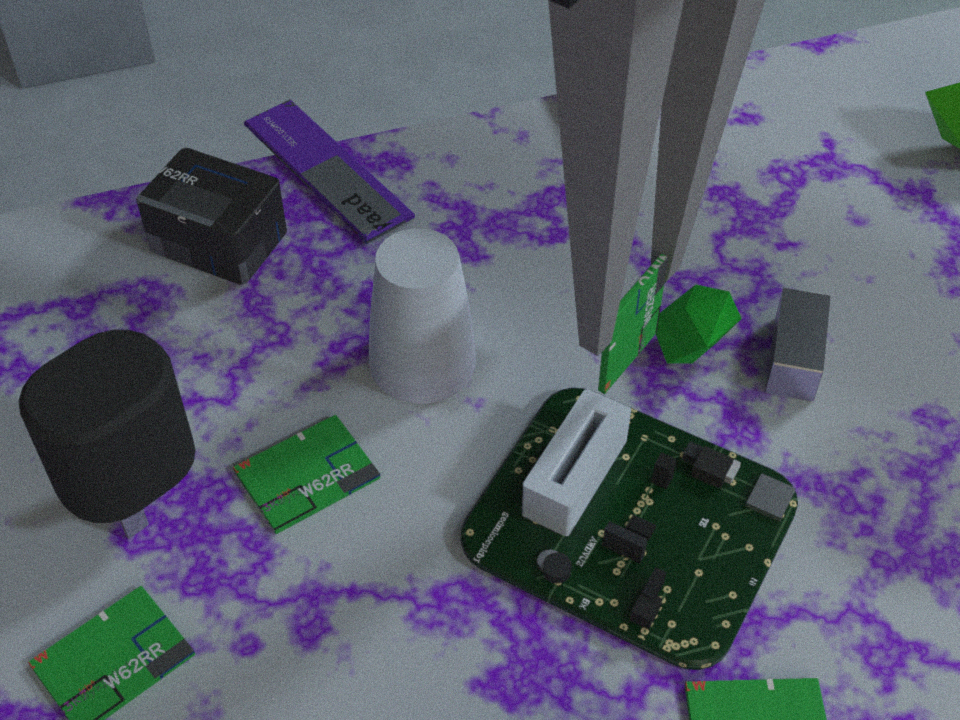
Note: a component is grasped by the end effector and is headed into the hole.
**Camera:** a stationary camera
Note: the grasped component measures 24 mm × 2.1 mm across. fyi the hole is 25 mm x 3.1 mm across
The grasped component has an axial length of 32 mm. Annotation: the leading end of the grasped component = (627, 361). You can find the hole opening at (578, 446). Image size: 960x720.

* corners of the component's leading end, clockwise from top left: (649, 329), (656, 333), (604, 395), (597, 391)
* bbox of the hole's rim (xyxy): [550, 409, 605, 483]
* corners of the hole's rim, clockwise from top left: (594, 409), (605, 414), (561, 483), (550, 478)
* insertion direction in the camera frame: [0.00, 0.63, 0.77]
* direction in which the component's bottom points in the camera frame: [0.02, 0.56, 0.83]
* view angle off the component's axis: 34.3°
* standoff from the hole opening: 12.8 mm
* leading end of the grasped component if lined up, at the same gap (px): (581, 416)
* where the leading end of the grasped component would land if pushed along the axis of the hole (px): (623, 392)
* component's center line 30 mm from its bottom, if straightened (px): (638, 282)

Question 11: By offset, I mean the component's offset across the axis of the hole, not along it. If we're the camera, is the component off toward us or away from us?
away from us

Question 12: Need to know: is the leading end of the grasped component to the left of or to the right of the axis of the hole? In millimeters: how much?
right, 9.9 mm

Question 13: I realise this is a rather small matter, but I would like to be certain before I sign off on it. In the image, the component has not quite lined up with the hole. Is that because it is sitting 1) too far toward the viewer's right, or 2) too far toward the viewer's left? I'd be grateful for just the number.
1

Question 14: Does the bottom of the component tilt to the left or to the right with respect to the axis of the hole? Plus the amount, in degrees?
right, 0.5°

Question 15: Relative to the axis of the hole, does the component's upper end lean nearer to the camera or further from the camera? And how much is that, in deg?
nearer, 5.4°

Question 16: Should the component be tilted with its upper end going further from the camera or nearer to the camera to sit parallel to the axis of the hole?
further

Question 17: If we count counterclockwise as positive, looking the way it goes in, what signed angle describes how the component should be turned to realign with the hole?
8.0°

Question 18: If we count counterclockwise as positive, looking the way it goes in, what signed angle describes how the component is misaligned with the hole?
-8.0°
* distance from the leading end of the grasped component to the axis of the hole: 21.7 mm
